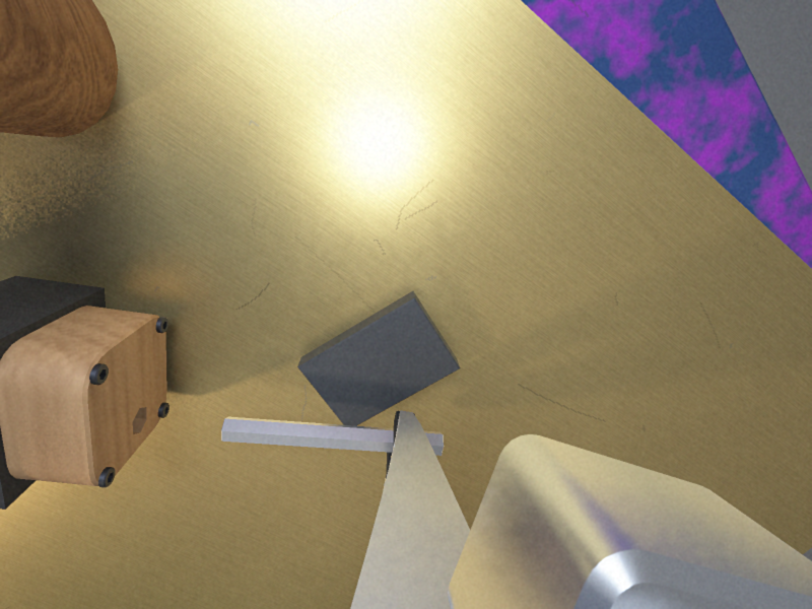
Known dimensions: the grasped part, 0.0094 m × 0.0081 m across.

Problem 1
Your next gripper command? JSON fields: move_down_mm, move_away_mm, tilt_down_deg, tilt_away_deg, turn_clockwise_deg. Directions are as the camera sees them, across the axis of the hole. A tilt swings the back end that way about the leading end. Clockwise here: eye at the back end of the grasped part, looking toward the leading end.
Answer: {"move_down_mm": 0.5, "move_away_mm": 0.9, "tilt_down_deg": 2, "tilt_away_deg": -1, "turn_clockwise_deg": 3}
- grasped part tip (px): (224, 428)
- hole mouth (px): (139, 420)
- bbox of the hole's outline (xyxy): [132, 407, 146, 434]
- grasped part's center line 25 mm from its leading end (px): (292, 433)
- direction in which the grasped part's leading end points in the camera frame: [-0.99, -0.11, -0.12]
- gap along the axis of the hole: 31 mm
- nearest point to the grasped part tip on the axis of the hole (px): (224, 430)
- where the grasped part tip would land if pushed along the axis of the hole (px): (139, 419)
